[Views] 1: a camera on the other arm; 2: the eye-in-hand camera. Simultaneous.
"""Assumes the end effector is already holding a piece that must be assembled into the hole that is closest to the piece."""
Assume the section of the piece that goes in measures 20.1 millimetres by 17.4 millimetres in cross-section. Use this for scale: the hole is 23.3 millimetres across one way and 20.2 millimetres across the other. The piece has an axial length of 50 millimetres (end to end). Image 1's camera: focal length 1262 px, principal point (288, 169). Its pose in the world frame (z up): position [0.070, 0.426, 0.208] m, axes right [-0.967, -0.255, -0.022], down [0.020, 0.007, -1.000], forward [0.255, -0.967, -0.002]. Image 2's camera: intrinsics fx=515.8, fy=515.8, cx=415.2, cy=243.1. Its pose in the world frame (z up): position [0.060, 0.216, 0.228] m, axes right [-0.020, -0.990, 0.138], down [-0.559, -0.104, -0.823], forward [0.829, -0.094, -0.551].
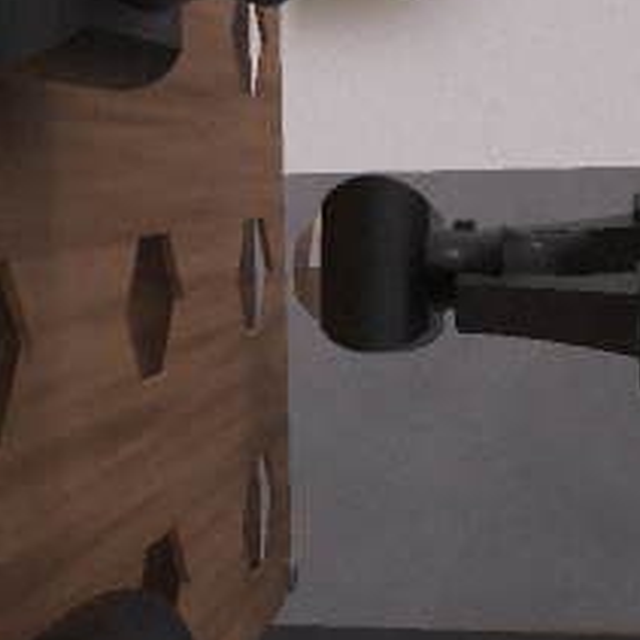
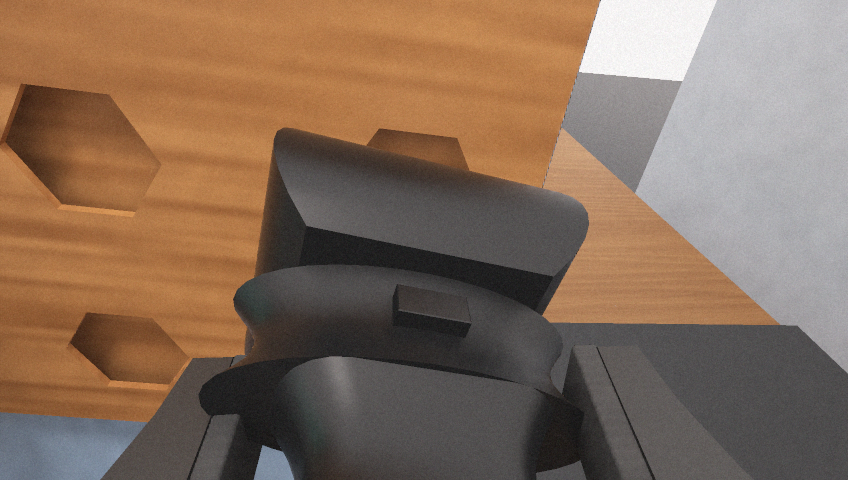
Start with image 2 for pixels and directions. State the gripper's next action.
Swing the piece's back end 2° left, pivoting on its tip. Roll it 8° counterclockwise, as seen from its back end. Shift the piece 1.4 mm right and 1.4 mm away from the camera. Then push it straight in.
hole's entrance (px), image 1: (256, 275)
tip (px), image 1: (299, 269)
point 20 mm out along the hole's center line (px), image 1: (366, 275)
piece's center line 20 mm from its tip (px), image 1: (413, 269)
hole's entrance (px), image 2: (409, 192)
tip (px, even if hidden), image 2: (400, 212)
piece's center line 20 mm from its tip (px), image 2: (406, 303)
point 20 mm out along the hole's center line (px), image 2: (411, 267)
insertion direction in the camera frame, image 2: [-0.02, -0.56, 0.83]
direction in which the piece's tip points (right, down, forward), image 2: [-0.06, -0.56, 0.82]
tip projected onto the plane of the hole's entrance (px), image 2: (400, 185)
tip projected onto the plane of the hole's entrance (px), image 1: (253, 269)
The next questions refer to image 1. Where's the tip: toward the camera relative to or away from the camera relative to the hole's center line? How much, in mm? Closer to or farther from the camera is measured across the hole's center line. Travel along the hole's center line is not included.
1.7 mm toward
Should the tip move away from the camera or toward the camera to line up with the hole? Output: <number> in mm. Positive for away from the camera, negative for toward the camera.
1.7
